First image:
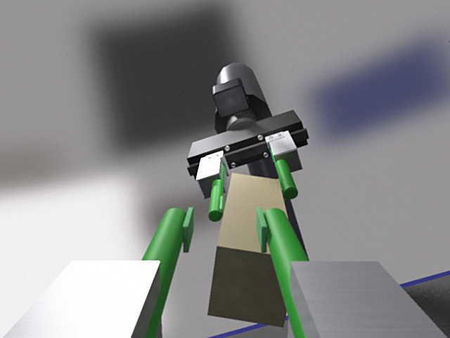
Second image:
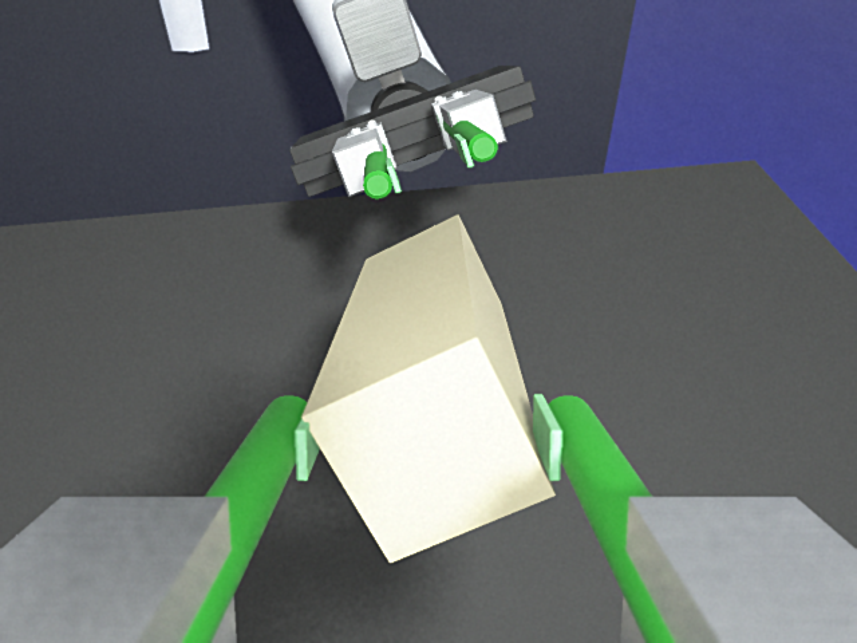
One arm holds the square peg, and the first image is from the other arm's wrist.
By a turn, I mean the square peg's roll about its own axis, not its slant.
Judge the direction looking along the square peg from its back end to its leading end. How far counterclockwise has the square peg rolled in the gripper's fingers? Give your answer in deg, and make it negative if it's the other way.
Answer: +26
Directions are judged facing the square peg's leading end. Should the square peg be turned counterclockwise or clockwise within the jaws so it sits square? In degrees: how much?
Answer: counterclockwise, 26 degrees
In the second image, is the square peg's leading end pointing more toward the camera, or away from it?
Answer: away
